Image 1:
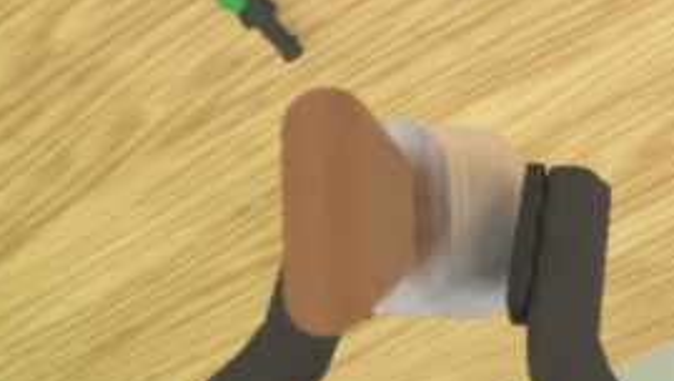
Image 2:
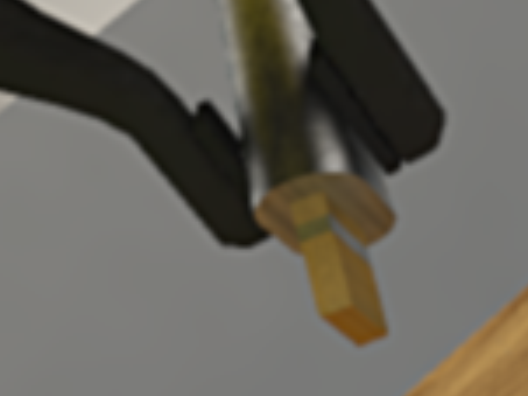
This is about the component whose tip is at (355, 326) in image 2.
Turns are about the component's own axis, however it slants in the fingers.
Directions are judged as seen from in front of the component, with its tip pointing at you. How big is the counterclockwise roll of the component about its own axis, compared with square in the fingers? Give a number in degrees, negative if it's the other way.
-7
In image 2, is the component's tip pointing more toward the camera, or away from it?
toward
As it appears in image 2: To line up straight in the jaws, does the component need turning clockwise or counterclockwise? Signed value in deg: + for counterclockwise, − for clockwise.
+7
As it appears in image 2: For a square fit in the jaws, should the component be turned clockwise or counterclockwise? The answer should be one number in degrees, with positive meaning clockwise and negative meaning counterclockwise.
-7
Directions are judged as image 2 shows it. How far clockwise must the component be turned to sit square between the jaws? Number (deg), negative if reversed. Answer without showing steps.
-7
